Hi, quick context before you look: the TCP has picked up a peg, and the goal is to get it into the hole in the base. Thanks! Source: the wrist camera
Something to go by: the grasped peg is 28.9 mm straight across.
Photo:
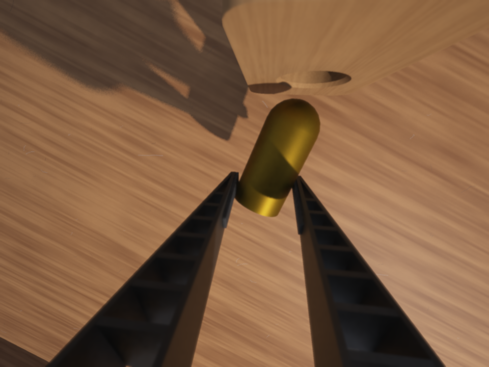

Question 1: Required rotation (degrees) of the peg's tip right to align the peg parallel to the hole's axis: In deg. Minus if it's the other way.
-21
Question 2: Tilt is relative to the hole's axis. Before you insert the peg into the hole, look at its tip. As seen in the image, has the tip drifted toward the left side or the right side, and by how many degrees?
The right side, 21 degrees
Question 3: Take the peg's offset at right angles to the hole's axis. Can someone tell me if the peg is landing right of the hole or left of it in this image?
It's landing left of it.
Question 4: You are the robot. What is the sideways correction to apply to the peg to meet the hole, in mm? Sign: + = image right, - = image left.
+2.8 mm
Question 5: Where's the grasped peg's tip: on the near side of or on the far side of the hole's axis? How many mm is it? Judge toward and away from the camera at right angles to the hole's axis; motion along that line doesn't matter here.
1.7 mm to the far side
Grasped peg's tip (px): (304, 101)
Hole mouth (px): (312, 80)
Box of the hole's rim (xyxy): [280, 72, 346, 87]
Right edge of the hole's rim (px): (346, 80)
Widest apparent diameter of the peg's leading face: 11 px
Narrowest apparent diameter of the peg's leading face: 2 px
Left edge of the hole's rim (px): (280, 81)
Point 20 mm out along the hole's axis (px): (307, 123)
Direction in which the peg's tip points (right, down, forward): [0.39, -0.88, -0.27]
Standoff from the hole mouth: 9.2 mm
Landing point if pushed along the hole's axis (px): (306, 81)
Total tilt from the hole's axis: 21°
